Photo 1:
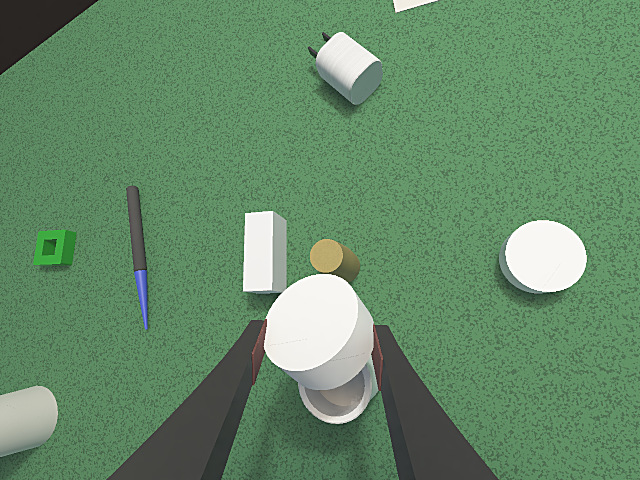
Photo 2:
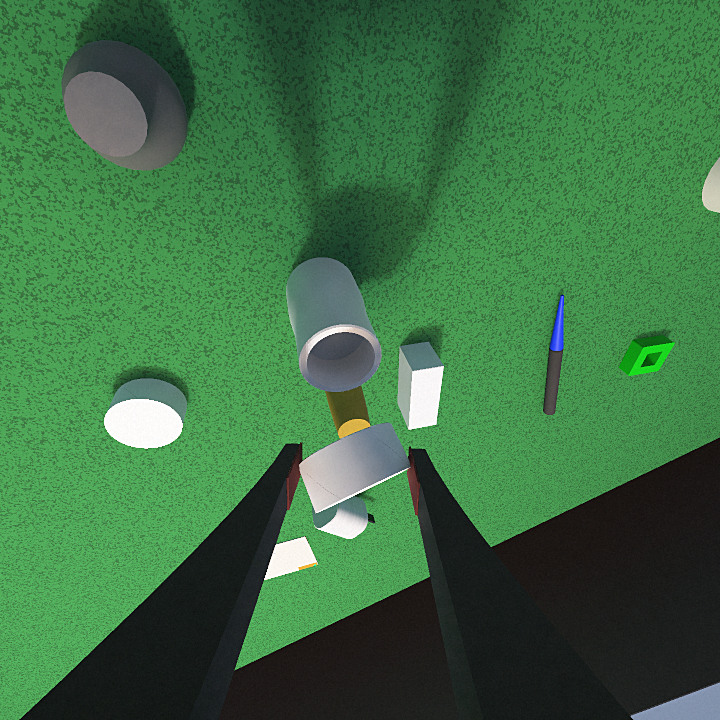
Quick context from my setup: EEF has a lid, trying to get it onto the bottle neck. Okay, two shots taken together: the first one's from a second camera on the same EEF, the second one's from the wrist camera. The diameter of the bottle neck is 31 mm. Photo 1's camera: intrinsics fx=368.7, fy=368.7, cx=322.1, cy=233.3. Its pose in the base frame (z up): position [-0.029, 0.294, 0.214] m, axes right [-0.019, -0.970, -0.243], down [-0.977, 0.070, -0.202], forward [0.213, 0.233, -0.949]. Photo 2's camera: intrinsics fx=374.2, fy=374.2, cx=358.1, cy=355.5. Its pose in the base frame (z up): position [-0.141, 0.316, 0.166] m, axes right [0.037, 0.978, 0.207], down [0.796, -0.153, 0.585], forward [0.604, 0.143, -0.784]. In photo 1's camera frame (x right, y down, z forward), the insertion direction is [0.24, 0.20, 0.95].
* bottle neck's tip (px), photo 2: (341, 361)
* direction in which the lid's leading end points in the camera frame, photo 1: [0.43, 0.64, 0.64]
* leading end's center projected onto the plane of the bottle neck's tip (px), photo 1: (341, 336)
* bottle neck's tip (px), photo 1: (333, 383)
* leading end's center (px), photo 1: (328, 340)
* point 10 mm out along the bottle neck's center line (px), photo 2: (346, 378)

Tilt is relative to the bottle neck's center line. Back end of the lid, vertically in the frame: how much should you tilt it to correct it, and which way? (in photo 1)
29°, down
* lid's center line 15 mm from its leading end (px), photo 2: (363, 486)

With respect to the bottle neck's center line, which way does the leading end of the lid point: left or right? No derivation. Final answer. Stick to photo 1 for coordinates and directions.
right

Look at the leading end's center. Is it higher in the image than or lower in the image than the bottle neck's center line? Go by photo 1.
higher
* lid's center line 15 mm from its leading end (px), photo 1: (309, 319)
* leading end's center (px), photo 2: (345, 445)
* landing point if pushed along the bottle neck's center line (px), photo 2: (334, 399)

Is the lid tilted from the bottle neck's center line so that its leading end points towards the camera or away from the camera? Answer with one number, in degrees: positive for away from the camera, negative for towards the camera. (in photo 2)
-32

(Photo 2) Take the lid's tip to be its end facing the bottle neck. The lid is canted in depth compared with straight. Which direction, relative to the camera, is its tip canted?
Toward the camera
